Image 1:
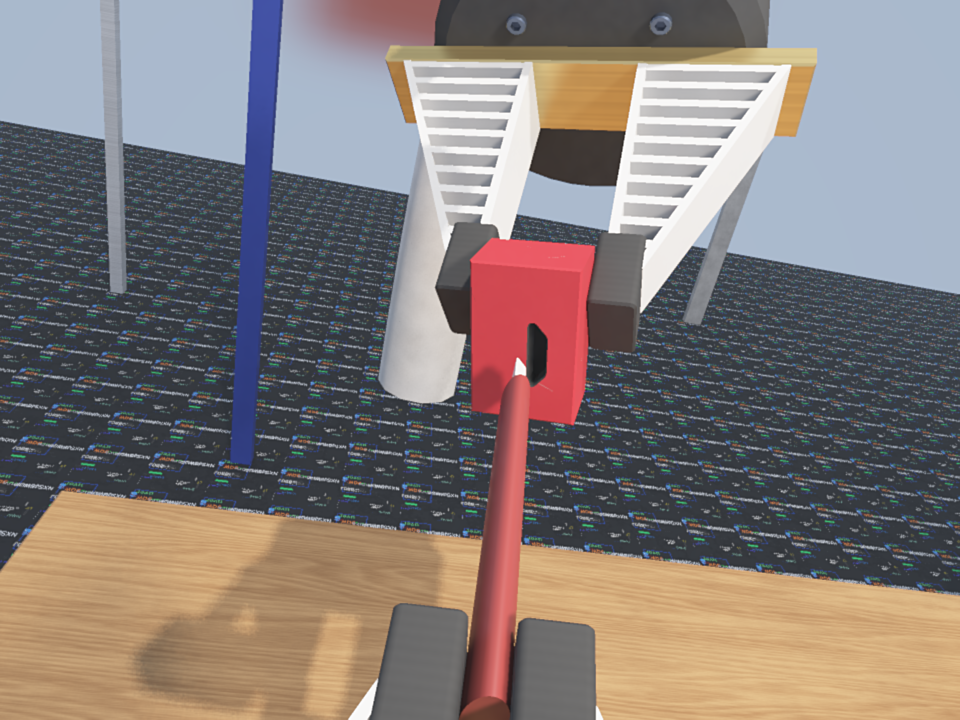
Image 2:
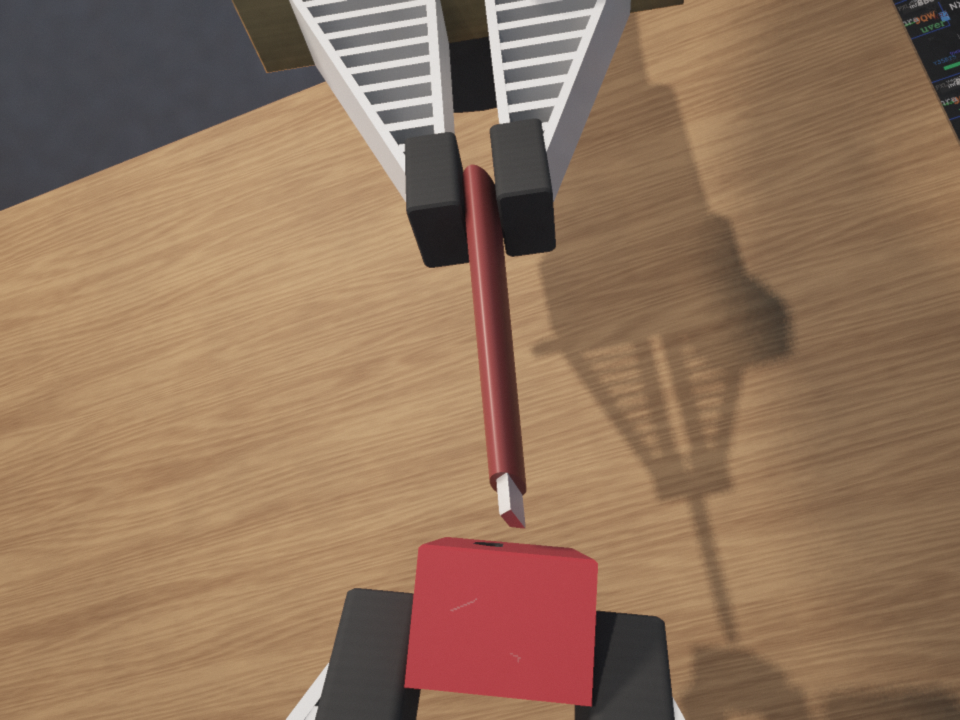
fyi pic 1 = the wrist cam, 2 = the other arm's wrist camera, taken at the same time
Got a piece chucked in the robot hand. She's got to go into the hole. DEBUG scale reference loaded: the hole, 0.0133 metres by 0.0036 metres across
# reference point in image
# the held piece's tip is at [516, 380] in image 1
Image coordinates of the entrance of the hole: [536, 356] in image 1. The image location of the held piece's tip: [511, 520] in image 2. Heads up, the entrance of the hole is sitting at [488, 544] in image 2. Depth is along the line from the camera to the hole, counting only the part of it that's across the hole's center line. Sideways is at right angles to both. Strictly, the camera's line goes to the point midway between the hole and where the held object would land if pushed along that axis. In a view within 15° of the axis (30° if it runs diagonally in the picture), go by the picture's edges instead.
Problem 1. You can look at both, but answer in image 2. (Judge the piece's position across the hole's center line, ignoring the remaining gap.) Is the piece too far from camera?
Yes
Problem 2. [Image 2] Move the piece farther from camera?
No
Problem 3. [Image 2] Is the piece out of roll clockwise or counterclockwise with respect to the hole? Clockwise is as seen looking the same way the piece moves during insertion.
Clockwise
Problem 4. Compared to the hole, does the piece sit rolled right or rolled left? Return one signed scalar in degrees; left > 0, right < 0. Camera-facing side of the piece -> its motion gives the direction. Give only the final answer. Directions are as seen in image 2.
12
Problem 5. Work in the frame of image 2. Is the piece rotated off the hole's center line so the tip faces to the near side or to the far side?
Near side
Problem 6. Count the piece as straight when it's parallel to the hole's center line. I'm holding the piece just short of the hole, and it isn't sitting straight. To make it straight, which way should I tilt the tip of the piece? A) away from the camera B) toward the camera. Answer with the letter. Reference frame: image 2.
A
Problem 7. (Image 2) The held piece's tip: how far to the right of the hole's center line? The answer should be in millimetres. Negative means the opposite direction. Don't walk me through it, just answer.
3.1
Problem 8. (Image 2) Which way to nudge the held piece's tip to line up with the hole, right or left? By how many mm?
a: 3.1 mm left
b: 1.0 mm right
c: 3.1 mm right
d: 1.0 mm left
a
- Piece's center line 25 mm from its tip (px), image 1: [507, 481]
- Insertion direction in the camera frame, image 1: [0.28, -0.41, 0.87]
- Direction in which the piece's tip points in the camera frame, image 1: [0.11, -0.66, 0.75]
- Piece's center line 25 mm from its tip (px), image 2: [497, 372]
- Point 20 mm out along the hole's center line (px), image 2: [499, 406]
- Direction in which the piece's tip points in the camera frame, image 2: [0.07, 0.88, -0.47]
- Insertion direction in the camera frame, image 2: [-0.08, 0.97, -0.21]
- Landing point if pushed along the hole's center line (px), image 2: [509, 544]
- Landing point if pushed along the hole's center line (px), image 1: [521, 372]
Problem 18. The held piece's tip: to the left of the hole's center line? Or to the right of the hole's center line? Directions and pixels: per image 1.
Left
